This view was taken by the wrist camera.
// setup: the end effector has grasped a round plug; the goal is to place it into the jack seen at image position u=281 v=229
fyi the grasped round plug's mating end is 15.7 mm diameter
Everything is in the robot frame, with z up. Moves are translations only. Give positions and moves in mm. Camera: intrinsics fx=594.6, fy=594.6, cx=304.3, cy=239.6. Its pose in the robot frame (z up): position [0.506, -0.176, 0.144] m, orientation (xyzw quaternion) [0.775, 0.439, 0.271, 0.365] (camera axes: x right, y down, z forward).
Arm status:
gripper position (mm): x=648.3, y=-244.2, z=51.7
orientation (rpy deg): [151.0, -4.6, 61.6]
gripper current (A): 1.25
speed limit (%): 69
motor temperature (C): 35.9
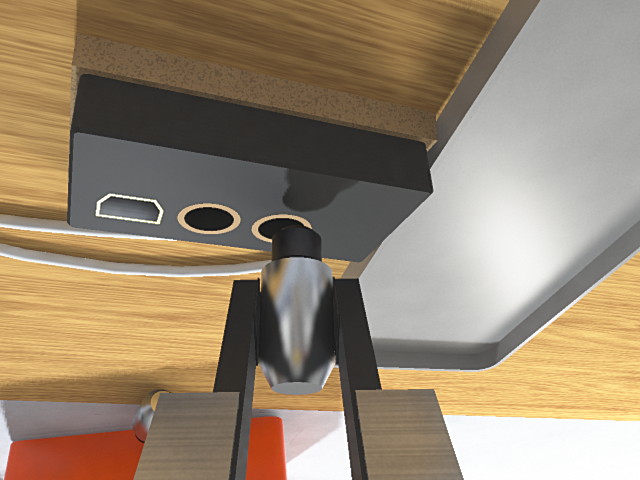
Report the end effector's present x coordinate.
648.3
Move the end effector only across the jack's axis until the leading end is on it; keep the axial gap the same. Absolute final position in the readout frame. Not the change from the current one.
x=654.1, y=-252.8, z=50.0
